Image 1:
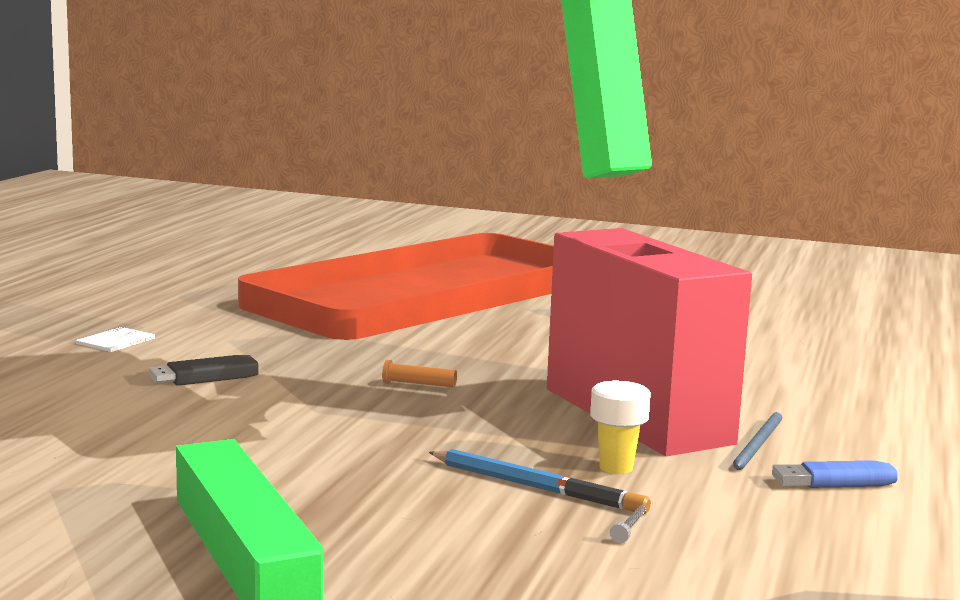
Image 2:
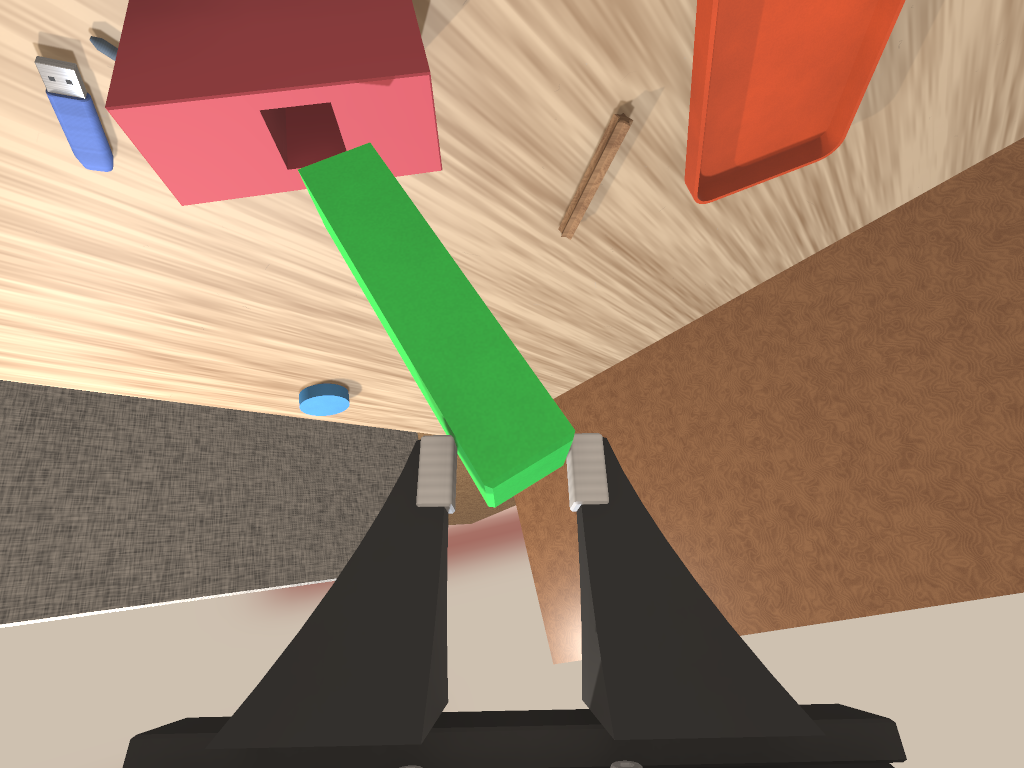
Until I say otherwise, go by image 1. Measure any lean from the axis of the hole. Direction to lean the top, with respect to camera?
Toward the camera.
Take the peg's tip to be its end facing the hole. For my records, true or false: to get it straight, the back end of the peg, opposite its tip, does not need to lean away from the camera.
True
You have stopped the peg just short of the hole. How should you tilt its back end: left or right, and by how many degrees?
Right, 10.7°
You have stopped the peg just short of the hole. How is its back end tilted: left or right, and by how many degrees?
Left, 10.7°
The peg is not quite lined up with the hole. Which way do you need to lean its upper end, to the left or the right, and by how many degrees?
To the right, 10.7°
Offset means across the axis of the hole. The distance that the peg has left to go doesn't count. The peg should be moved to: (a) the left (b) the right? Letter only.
b
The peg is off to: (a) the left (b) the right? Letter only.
a
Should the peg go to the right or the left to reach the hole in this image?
The right
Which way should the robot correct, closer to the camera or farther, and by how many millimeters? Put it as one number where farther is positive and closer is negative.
-6 mm
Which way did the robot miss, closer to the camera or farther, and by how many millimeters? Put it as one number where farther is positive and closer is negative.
+6 mm
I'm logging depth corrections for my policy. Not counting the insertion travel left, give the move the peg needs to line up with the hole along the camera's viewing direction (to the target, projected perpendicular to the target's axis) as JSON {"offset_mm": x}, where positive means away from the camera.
{"offset_mm": -6}
